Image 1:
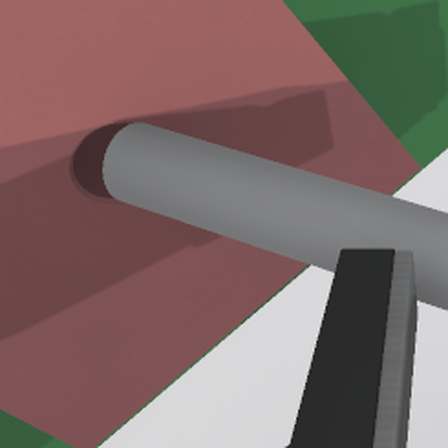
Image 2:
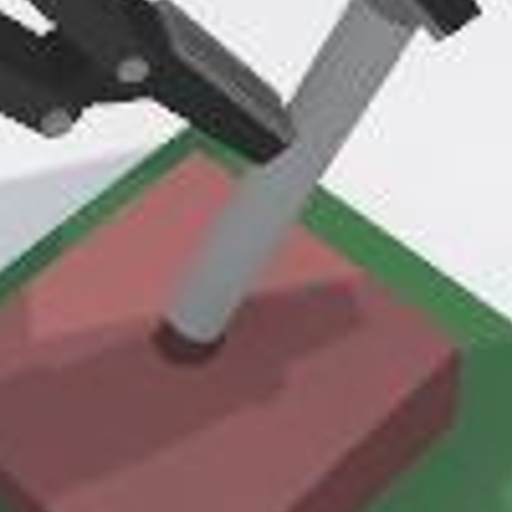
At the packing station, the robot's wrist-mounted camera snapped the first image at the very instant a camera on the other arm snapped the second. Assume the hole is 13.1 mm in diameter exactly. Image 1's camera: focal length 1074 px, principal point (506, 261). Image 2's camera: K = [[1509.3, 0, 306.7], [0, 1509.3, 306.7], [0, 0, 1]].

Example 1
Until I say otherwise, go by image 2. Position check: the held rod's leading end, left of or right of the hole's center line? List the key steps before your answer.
Tip at (193, 317), hole at (189, 336)
Gap along the axis ≈ 3.4 mm
Pushed straight in, it lands at (195, 327)
Its miss has a component of 7.5 px right
Scale that way ≈ 5.05 px/mm
Offset = 7.5 / 5.05 = 1.5 mm
Answer: right
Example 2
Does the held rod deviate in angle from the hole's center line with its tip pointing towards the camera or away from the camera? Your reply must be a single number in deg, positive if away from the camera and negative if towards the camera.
-7
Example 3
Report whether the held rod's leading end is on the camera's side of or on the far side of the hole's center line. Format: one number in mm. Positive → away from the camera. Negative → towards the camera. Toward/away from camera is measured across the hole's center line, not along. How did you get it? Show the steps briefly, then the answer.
Image 2: tip at (193, 317), hole at (189, 336)
Image 1: tip at (134, 162), hole at (119, 164)
Let g be the gap along the axis, d the offset away from image 2's camera, and s the offset to the right in image 2
s ≈ 1.5 mm
In image 2 it looks 3.5 mm out along the axis: 0.57 g + 0.82 d = 3.5
In image 1 it looks 0.7 mm out along the axis: 0.56 g - 0.79 d + 0.24 s = 0.7
Solving: g = 3.3 mm, d = 1.9 mm
Answer: 1.9
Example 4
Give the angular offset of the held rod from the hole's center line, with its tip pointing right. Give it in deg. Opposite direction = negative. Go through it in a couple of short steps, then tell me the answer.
Tip at (193, 317)
50 mm back along its center line: (309, 133)
If it were straight, that would be at (164, 151)
The difference has a component of 148.3 px right
At about 5.74 px/mm, that's 148.3 / 5.74 = 25.8 mm
Its tail end leans asin(25.8 / 50) = 31° that way, so its tip points left
Answer: -31
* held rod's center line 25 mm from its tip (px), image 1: (268, 204)
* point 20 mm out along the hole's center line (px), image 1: (158, 236)
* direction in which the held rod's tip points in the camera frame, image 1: [-0.88, -0.27, 0.38]
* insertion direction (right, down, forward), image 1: [-0.51, -0.57, 0.65]
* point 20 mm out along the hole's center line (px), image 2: (178, 277)
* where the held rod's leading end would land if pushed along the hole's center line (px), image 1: (127, 151)
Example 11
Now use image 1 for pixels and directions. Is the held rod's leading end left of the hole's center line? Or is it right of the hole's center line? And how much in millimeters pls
2.0 mm right
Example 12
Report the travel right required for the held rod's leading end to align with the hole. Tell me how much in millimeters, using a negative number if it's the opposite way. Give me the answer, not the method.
-2.0
